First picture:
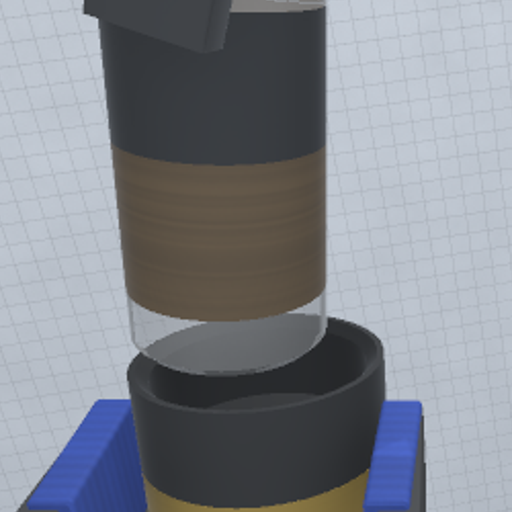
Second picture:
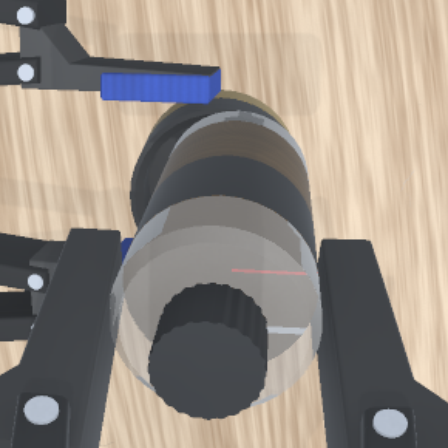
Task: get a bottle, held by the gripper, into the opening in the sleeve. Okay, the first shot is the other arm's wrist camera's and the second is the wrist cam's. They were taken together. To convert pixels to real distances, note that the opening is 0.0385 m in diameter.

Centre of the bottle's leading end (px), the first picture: (231, 336)
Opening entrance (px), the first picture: (259, 356)
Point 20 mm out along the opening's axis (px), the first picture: (248, 250)
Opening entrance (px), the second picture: (219, 197)
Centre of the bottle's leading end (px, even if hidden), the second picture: (237, 176)
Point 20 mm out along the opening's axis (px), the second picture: (218, 222)
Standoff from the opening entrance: 2.2 mm
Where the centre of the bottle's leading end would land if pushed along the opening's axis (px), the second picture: (237, 174)
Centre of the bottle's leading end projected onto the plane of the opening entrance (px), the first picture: (232, 347)
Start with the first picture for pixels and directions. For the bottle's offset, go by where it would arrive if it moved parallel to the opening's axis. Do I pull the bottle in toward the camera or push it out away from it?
Pull it in toward the camera, 6.0 mm.
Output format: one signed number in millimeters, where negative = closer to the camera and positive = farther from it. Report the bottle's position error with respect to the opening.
6.0
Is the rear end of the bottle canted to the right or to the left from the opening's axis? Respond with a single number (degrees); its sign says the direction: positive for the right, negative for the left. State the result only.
3
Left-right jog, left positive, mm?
-4.5 mm
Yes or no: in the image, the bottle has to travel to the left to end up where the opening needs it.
No
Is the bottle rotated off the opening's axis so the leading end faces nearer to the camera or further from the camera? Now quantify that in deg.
Further, 5°
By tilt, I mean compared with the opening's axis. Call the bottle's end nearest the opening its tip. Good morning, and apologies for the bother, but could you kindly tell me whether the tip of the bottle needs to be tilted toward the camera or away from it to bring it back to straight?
Toward
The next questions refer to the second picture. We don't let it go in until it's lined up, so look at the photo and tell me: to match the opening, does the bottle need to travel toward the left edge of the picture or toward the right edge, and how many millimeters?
Toward the left edge, 4.7 mm
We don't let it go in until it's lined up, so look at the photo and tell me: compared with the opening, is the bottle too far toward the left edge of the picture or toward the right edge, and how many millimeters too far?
Toward the right edge, 4.7 mm
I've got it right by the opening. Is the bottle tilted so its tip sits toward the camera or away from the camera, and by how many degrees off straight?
Tip toward the camera, 4°
